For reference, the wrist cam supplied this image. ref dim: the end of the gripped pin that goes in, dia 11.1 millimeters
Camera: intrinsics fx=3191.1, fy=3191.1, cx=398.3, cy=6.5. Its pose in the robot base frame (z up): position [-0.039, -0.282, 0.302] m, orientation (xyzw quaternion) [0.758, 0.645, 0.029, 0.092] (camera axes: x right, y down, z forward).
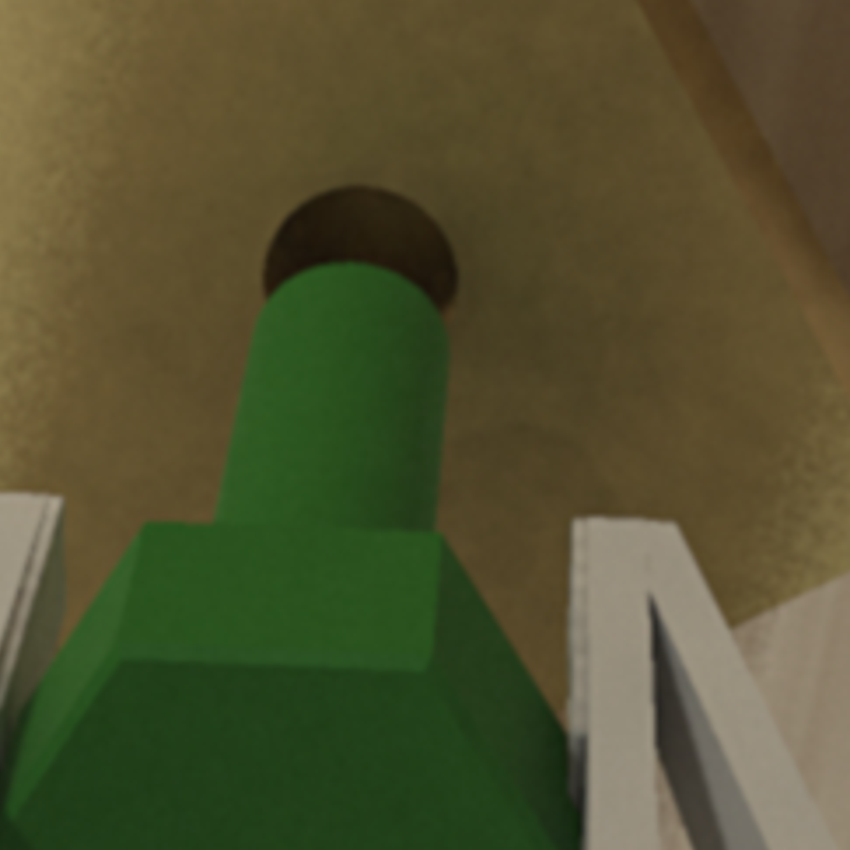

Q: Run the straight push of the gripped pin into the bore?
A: Not yet. Swing the gripped pin's tail end 4.3° left and 10.5° toward the camera, pivoting on its tip. Shift the gripped pin 0.7 mm left and 1.9 mm toward the camera. Then guide it straight in.
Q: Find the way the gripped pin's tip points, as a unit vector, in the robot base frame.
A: [-0.20, 0.02, -0.98]
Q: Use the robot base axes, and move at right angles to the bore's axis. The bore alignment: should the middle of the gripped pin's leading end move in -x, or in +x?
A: -x
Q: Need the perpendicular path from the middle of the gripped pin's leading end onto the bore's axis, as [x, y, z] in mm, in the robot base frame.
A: [-2.0, 0.2, 0.0]
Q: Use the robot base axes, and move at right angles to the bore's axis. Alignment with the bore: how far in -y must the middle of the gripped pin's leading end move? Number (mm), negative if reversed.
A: -0.2
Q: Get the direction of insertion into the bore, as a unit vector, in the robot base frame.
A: [0.00, 0.00, -1.00]
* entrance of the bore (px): (360, 281)
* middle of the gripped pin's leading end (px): (350, 353)
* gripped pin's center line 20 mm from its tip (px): (322, 540)
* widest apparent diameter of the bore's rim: 197 px
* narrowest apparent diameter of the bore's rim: 188 px
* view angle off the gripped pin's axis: 28.0°
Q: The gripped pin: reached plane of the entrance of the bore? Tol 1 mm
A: no
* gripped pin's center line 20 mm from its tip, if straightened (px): (314, 467)
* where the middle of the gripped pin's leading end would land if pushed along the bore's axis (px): (362, 315)
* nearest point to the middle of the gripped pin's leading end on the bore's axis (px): (348, 318)
